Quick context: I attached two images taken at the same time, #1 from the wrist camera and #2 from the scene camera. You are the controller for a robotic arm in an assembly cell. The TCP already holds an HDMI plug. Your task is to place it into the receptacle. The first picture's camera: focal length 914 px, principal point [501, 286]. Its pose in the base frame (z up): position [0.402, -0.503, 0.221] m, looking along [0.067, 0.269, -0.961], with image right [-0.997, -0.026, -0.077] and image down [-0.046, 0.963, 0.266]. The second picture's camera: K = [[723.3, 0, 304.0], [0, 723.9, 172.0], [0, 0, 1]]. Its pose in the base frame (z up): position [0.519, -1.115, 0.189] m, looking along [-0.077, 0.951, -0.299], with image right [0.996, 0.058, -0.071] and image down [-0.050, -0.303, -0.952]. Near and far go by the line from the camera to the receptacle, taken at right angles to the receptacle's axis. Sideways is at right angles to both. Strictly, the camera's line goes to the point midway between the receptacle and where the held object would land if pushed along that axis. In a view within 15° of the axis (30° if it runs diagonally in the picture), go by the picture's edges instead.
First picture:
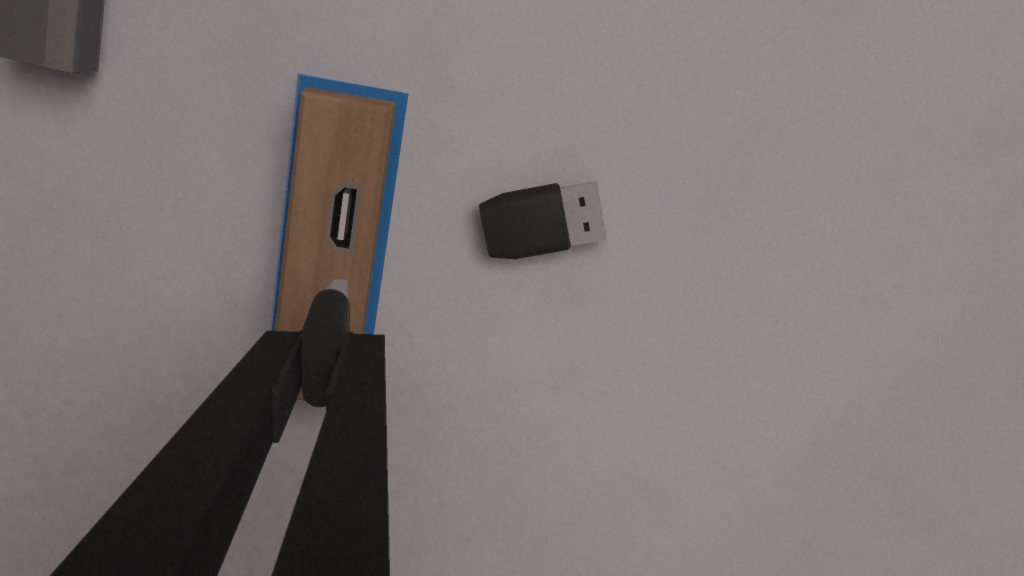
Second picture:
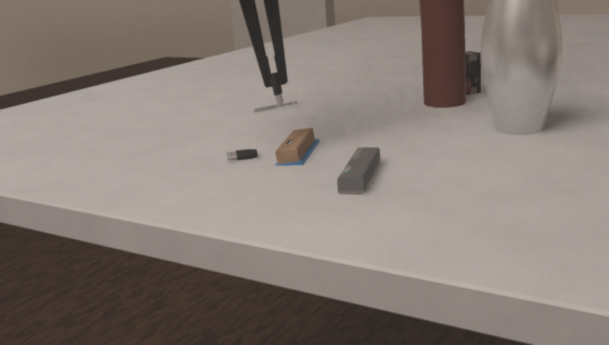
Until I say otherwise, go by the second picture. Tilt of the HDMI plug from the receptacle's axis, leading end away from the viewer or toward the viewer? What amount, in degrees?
3° toward
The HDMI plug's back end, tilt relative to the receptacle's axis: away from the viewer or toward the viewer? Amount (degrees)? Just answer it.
3° away
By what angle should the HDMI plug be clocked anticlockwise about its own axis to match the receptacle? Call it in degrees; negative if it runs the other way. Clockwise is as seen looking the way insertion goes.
-7
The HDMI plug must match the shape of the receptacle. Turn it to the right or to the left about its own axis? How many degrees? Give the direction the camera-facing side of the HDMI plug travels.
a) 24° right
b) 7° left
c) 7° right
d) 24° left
b
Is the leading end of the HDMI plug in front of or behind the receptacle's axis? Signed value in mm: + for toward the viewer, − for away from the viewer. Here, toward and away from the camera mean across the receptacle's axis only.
-11.7
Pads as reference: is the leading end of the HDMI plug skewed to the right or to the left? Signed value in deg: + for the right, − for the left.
1
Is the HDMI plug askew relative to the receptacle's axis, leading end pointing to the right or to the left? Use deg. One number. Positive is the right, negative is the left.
1
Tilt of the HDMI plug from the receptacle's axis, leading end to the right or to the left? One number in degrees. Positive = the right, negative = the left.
1
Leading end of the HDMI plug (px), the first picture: [336, 312]
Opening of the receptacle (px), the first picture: [342, 217]
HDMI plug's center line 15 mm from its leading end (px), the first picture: [327, 340]
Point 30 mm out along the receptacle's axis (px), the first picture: [325, 249]
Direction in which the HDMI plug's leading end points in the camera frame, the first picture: [-0.07, -0.33, 0.94]
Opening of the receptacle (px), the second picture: [289, 141]
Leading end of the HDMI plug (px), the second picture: [280, 103]
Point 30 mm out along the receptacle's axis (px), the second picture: [283, 110]
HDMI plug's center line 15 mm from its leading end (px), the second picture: [277, 87]
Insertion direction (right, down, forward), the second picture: [0.19, 0.94, 0.27]
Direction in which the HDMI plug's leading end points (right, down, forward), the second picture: [0.21, 0.95, 0.23]
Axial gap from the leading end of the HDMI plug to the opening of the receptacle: 35.5 mm
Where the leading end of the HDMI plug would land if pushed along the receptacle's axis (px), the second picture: [288, 139]
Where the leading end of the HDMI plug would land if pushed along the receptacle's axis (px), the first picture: [354, 265]
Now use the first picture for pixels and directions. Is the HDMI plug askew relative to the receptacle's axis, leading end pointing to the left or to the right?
Left
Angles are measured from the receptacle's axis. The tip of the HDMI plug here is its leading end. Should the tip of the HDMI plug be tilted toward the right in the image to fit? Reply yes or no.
yes
